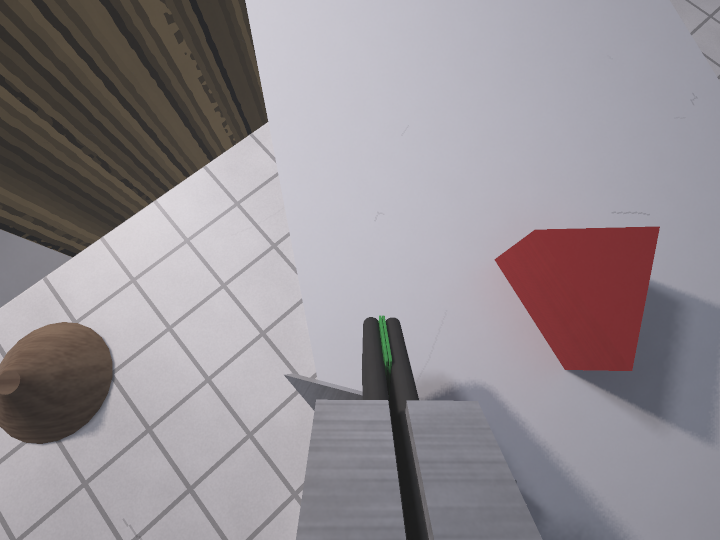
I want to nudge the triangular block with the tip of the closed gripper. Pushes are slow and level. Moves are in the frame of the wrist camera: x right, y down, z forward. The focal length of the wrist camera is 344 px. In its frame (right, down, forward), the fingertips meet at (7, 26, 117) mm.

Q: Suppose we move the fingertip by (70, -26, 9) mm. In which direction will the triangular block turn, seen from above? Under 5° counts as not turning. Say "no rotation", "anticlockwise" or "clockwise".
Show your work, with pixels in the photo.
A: The push goes from (380, 345) to (571, 270).
In the photo, it goes mostly right.
The center of mass is at (575, 284). Projected to the push's height, it's at (584, 280).
The push's line passes above the center of mass.
Pushing right, above the center of mass, turns it clockwise.
Answer: clockwise
